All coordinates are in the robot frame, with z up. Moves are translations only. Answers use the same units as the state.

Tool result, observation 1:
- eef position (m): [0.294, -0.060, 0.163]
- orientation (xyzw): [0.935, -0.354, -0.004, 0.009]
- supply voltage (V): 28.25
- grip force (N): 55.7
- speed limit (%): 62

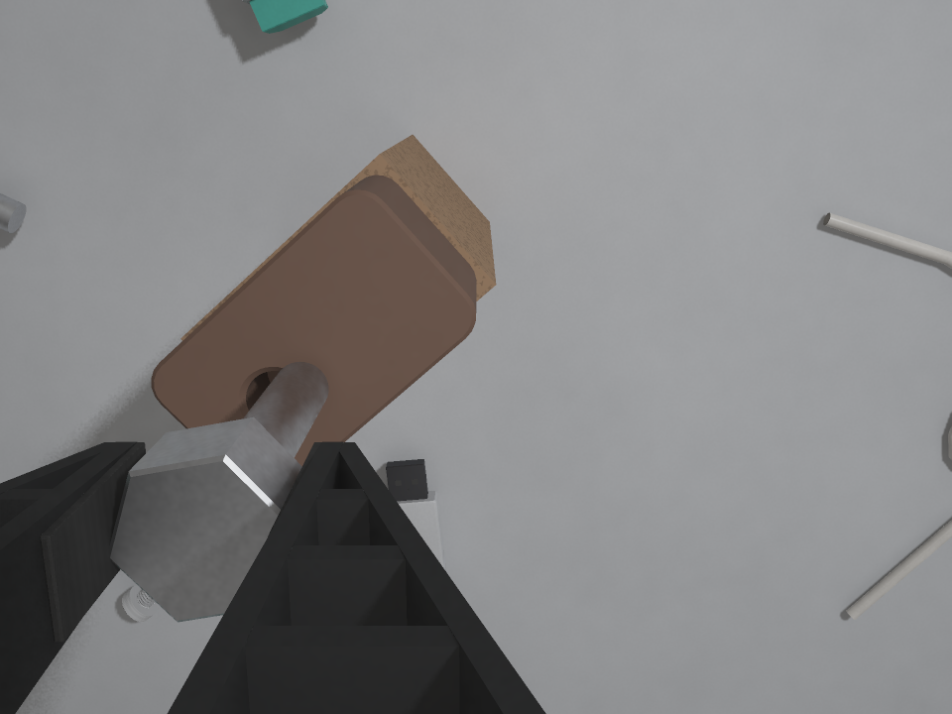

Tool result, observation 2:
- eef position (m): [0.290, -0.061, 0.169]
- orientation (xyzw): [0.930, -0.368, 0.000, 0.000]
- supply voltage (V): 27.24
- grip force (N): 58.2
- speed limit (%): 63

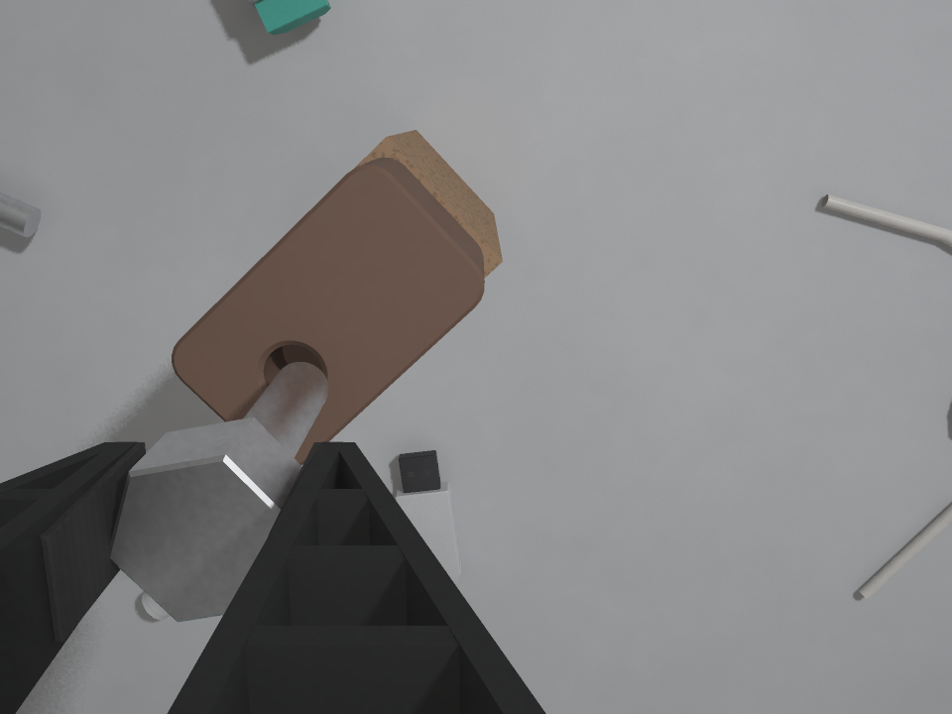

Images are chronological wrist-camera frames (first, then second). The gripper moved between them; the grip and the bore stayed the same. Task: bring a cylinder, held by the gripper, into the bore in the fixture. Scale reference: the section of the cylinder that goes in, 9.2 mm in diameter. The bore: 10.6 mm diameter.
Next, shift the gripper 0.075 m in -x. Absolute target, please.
[0.215, -0.061, 0.169]
